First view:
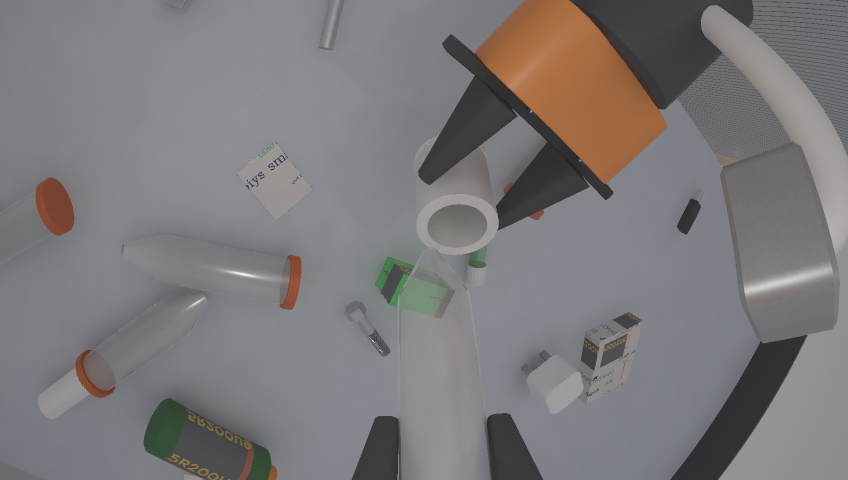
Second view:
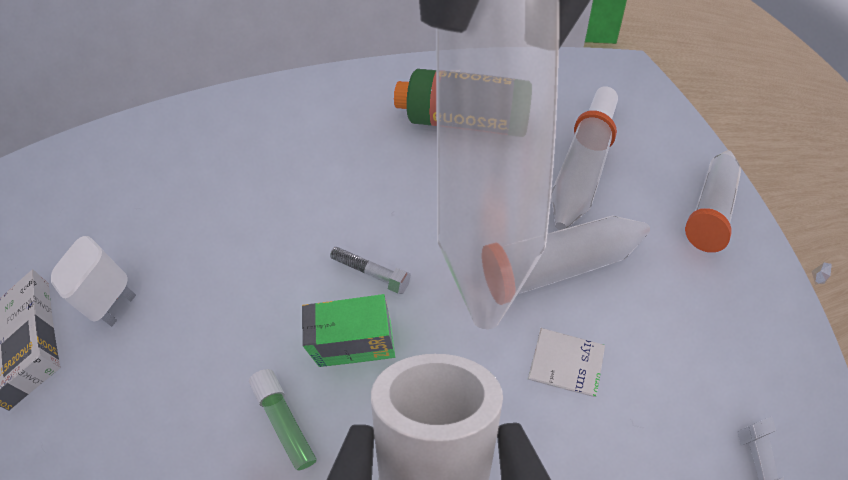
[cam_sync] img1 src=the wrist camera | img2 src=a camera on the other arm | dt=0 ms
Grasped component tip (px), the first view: (430, 253)
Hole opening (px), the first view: (457, 227)
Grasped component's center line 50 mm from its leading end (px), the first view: (438, 361)
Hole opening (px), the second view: (436, 391)
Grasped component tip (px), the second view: (486, 322)
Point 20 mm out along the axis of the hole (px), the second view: (438, 334)
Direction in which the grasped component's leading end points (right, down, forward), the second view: [0.01, 0.92, 0.39]
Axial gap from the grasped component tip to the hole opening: 21.0 mm
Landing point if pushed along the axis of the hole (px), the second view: (480, 381)
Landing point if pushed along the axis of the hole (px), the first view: (429, 218)
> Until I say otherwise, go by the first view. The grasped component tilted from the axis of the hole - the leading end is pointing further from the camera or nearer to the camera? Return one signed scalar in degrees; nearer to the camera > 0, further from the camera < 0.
-1
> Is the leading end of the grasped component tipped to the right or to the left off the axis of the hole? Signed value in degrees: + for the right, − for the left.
-2
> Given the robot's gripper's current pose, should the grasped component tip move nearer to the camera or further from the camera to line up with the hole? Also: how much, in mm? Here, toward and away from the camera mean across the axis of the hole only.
Further, 6.3 mm
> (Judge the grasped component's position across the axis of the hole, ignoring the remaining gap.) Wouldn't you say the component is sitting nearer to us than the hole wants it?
Yes
